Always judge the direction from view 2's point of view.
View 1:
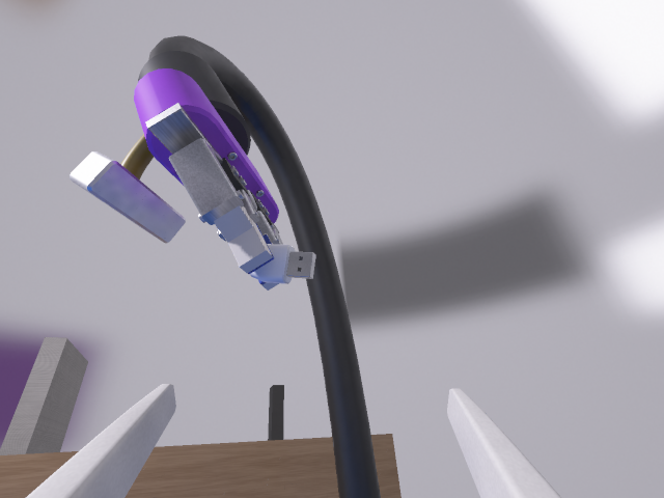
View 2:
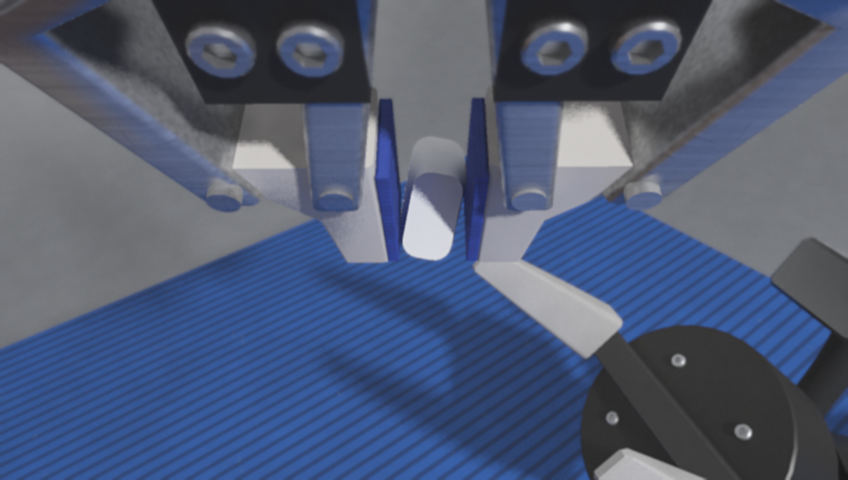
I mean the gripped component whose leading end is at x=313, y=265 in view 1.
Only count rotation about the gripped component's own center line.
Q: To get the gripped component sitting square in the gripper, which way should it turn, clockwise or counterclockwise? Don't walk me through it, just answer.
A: Counterclockwise

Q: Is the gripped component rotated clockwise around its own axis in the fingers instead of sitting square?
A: Yes
